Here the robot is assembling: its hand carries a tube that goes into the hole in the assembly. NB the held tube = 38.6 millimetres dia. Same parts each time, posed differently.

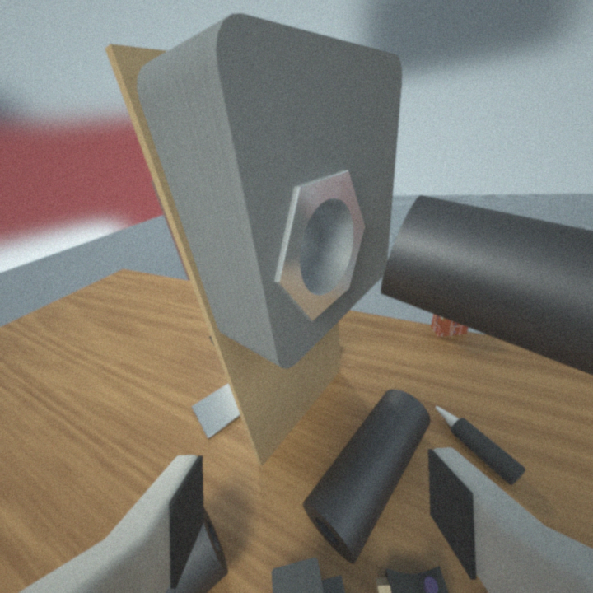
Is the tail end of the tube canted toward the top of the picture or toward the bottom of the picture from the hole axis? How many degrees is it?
Down, 7.7°

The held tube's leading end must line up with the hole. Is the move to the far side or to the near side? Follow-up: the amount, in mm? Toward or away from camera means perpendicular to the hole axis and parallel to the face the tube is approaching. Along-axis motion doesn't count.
Near side, 5.0 mm
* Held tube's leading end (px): x=401, y=247

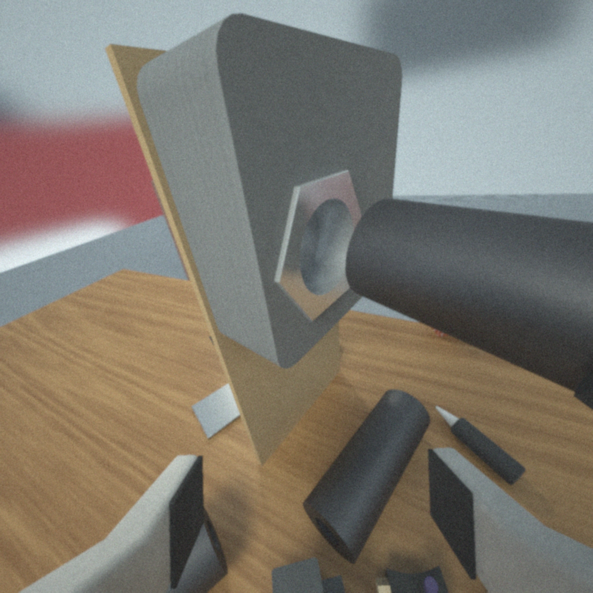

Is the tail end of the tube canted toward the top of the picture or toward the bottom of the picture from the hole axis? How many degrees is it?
Down, 5.5°

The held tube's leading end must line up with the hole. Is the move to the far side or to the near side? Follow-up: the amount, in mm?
Near side, 2.7 mm
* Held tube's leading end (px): x=378, y=250

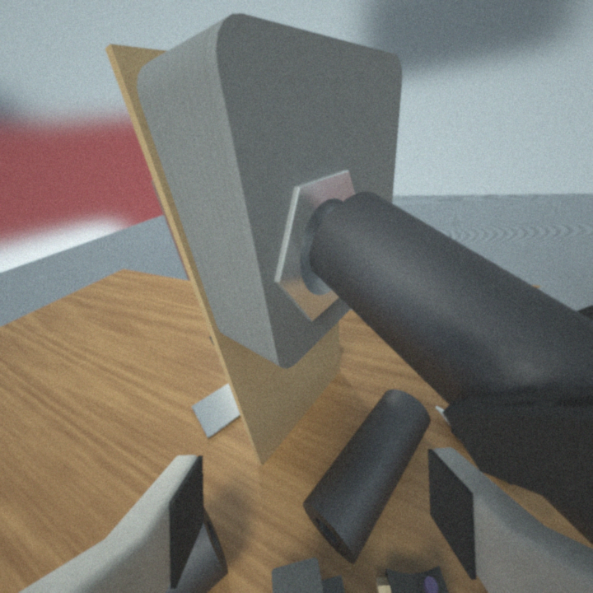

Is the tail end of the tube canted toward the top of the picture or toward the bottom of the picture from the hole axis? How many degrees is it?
Down, 23.6°

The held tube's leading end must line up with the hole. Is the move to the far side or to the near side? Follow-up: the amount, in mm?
Far side, 2.2 mm
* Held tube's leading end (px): x=347, y=238
